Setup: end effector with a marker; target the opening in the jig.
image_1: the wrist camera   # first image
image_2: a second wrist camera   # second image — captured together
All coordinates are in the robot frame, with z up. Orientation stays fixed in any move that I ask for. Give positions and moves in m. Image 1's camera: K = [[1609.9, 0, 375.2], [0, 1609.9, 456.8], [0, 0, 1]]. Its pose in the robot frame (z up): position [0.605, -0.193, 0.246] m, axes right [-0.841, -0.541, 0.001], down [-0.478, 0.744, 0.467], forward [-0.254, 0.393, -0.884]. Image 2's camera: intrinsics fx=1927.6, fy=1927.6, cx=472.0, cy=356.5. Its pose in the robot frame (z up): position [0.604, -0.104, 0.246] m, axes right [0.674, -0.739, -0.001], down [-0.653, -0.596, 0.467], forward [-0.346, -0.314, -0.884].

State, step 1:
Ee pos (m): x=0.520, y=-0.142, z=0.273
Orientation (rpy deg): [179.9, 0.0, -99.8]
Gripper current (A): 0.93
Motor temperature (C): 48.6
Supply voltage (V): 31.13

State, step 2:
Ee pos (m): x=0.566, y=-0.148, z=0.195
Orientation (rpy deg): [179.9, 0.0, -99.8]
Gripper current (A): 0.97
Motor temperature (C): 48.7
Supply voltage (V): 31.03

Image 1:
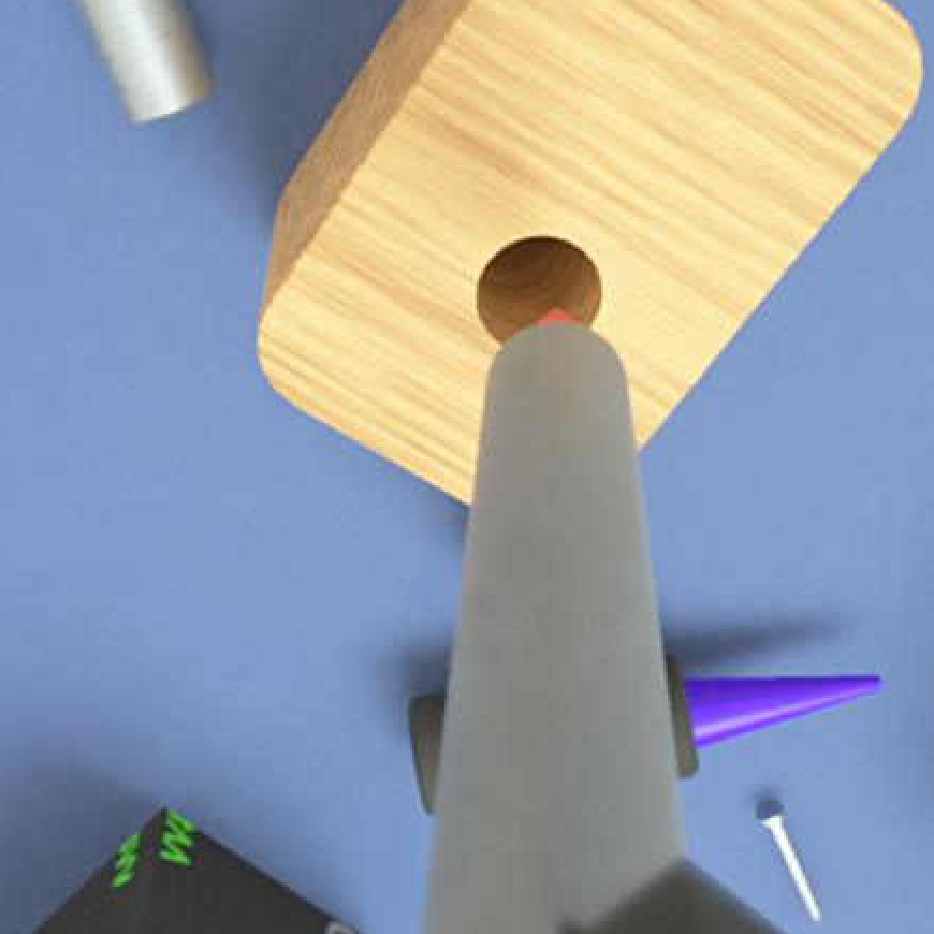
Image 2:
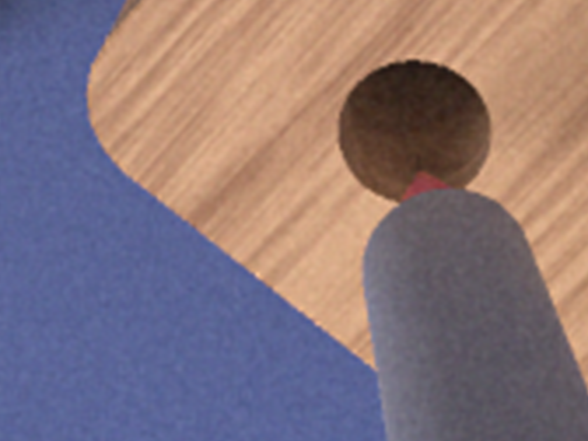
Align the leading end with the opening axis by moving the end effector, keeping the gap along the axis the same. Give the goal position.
x=0.566, y=-0.146, z=0.195

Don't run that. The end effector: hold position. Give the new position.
x=0.566, y=-0.148, z=0.195
